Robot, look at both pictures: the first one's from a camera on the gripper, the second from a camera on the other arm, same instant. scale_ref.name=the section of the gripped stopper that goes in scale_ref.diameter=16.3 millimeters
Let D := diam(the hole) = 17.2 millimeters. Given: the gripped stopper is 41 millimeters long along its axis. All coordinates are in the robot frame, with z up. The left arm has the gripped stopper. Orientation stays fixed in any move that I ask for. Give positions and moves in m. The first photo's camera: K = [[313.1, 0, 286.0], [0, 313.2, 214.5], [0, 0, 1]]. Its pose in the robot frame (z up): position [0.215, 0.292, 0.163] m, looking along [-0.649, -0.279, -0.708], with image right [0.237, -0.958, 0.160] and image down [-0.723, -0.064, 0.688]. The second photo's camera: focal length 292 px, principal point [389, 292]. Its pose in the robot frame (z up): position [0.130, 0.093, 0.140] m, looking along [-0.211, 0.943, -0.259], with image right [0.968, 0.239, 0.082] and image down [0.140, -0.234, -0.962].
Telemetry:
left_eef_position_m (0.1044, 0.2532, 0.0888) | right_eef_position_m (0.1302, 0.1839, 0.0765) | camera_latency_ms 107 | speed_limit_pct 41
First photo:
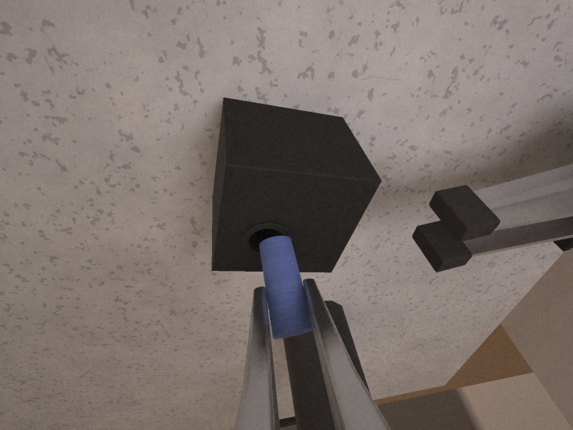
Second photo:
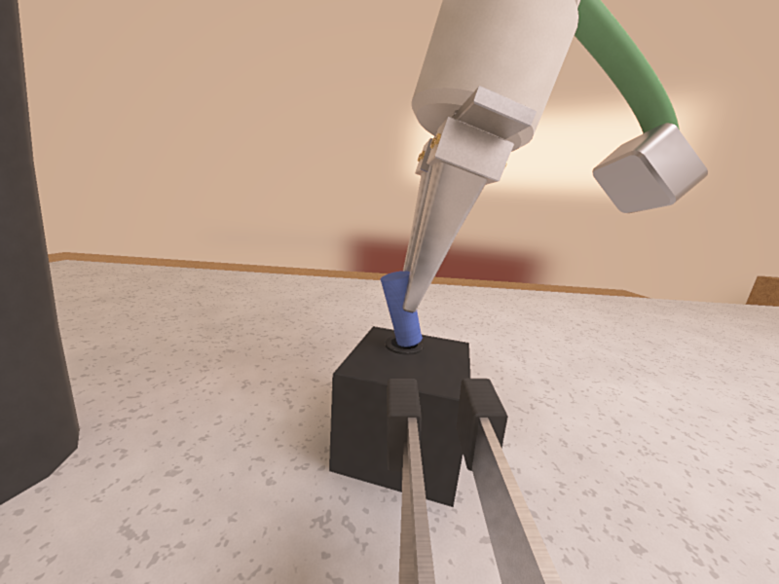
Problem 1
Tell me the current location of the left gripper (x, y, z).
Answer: (0.1044, 0.2532, 0.0888)
